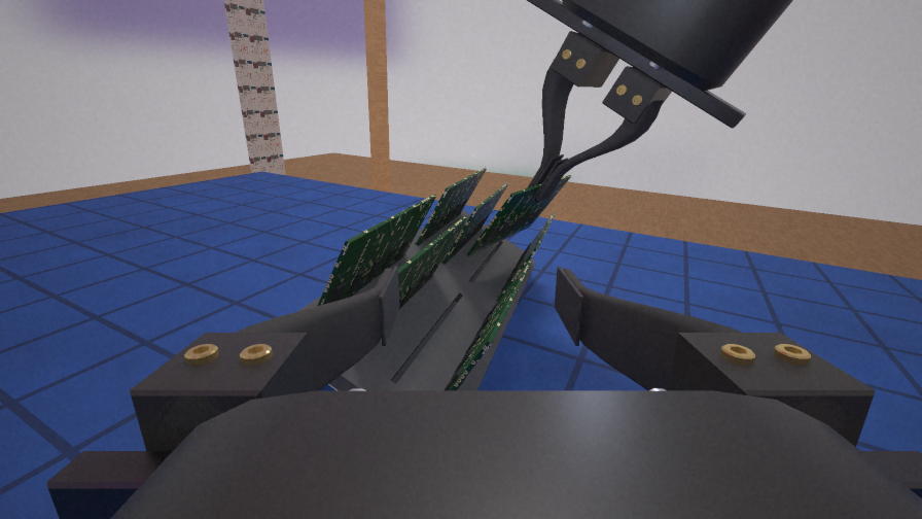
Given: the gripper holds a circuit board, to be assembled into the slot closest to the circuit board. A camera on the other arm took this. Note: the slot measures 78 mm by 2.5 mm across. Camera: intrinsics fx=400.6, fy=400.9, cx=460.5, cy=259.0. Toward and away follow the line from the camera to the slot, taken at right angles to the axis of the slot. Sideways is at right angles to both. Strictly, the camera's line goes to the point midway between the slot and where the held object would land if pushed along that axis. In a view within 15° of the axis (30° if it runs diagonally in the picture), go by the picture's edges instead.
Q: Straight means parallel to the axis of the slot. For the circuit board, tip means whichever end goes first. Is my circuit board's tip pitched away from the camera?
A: Yes.

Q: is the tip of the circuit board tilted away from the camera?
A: yes

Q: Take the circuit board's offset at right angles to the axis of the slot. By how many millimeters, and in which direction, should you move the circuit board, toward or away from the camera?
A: 6.9 mm away from the camera

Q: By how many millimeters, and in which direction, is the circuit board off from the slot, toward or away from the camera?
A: 6.9 mm toward the camera

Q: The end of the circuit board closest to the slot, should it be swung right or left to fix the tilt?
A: It should be swung right.

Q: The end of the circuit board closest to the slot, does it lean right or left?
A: It leans left.

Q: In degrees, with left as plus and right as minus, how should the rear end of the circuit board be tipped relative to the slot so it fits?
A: +4°

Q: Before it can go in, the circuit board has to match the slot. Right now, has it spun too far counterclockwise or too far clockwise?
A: clockwise

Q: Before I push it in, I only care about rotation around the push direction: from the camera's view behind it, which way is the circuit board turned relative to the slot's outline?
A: Clockwise
